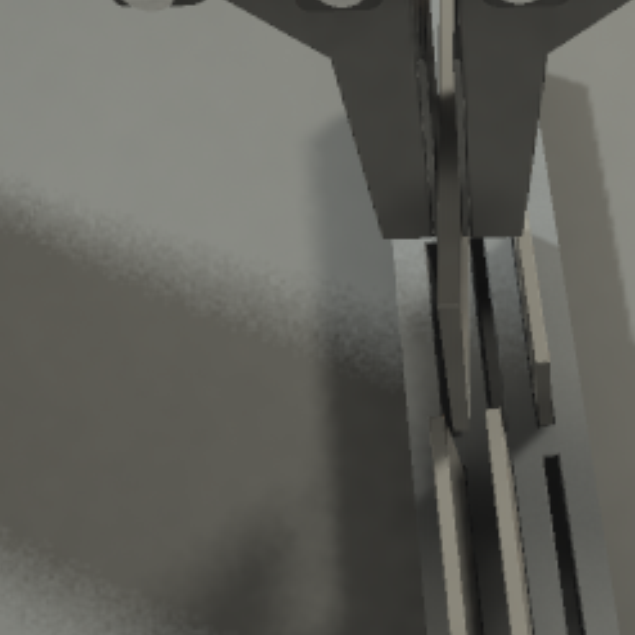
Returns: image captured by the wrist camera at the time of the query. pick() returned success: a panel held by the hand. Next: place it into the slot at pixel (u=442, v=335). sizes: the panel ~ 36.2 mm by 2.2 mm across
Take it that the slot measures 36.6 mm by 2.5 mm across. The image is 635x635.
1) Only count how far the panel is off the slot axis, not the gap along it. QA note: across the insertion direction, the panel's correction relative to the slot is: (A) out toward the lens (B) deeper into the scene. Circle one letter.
B
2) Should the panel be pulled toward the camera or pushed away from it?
pushed
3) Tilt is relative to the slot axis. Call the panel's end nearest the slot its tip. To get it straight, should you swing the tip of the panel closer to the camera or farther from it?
closer
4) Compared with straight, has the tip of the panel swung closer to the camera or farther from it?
farther
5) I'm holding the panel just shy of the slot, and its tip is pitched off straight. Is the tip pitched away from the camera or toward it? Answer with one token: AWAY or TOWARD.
AWAY
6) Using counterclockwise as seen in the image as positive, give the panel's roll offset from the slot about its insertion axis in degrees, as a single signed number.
-6.0
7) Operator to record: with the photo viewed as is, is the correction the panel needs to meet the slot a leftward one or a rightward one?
Leftward
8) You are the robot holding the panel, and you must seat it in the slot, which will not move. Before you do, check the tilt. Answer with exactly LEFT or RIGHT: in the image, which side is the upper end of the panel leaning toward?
RIGHT
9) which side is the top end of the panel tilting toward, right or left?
right
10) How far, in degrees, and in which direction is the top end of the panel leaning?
3.0° to the right
